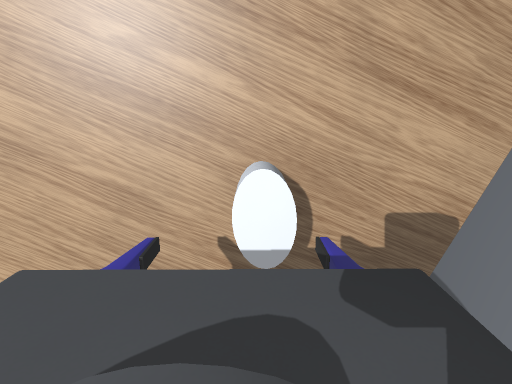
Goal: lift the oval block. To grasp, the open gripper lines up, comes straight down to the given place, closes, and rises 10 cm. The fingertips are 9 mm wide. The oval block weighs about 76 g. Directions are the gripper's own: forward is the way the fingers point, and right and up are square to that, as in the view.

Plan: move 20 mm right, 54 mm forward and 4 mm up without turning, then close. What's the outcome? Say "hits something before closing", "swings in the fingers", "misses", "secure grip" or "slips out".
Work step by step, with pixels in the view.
Open fingertips: (209, 208) and (328, 208)
Their height above the table: 12 mm
Way in: clear.
The fingers overlap it by 24 mm from their tips.
Width at the pads: 42 mm
Once gripped, the pads press on it head-on.
Weight: about 76 g
Center of mass: (263, 212), 2 mm horizontally from the middle of where it's gripped
The pads can hold that.
Answer: secure grip

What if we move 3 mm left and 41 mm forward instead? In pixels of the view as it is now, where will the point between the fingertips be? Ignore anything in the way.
(236, 219)

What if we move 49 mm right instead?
(323, 243)

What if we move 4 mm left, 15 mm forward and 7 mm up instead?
(232, 222)

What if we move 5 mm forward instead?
(238, 240)

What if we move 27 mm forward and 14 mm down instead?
(240, 247)

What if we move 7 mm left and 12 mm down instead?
(226, 262)

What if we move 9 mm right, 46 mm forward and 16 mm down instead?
(253, 238)

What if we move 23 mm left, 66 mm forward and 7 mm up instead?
(212, 201)
